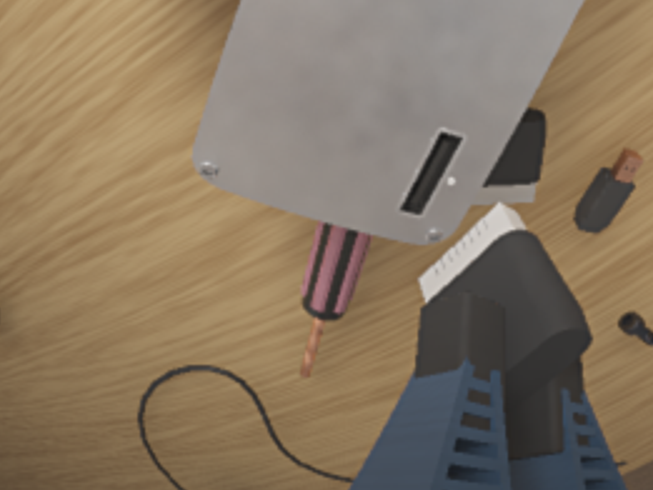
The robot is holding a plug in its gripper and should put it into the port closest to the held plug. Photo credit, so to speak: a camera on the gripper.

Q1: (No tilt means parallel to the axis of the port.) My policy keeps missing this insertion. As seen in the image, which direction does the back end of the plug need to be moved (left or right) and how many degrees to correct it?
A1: Left, 3 degrees
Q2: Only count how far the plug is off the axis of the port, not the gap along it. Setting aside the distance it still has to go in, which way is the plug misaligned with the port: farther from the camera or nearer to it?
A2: Farther
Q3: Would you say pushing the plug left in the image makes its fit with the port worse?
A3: No
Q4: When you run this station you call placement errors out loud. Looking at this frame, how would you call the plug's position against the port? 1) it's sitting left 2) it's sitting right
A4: 2
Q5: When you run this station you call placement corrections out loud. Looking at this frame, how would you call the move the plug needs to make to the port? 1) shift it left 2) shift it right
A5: 1
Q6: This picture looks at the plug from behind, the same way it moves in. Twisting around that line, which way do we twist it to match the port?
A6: Counterclockwise.
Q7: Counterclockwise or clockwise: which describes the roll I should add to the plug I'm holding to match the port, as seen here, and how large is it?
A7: Counterclockwise, 19°.
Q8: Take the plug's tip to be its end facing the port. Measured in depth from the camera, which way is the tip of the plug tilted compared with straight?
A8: Away from the camera
